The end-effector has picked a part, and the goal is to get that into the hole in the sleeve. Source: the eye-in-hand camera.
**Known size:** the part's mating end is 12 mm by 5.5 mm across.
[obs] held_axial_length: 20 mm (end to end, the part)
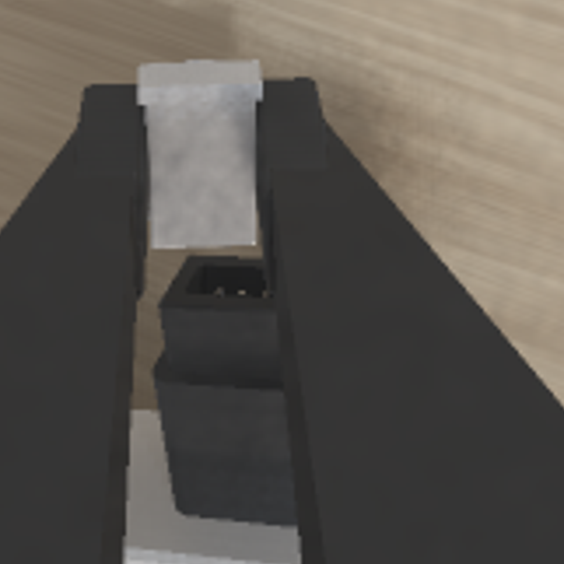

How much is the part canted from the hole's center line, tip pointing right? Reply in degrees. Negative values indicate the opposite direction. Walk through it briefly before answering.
Tip at (203, 235)
10 mm back along its center line: (201, 154)
If it were straight, that would be at (191, 154)
The difference has a component of 10.5 px right
At about 8.92 px/mm, that's 10.5 / 8.92 = 1.2 mm
Its rear end leans asin(1.2 / 10) = 7° that way, so its tip points left
So: -7
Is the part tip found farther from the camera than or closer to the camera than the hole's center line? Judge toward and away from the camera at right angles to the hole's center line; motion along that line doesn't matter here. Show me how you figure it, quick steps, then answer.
Tip at (203, 235), hole at (240, 281)
Gap along the axis ≈ 10.3 mm
Pushed straight in, it lands at (216, 316)
Its miss has a component of 30.6 px closer to the camera
Scale that way ≈ 4.72 px/mm
Offset = 30.6 / 4.72 = 6.5 mm
So: Closer
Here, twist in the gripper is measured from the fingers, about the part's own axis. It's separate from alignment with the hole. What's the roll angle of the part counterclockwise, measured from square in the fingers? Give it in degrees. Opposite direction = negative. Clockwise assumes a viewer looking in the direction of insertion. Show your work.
Across its tip, its midline runs from (151, 237) to (256, 233)
Square in the fingers, that would run from (151, 237) to (256, 233)
So it's rolled about 0°
So: 0
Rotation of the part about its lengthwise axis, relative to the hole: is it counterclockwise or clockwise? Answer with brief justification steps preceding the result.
Across its tip, its midline runs from (151, 237) to (256, 233)
Matched to the hole, that would run from (154, 227) to (254, 243)
So it's rolled about 20° counterclockwise
So: Counterclockwise
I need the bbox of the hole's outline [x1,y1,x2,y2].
[182, 264, 297, 298]
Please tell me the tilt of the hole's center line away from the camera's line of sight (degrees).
59°
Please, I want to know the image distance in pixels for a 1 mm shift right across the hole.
8.3
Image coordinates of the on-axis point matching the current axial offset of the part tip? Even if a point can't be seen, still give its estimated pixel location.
(228, 202)
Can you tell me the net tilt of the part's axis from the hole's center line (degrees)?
7°
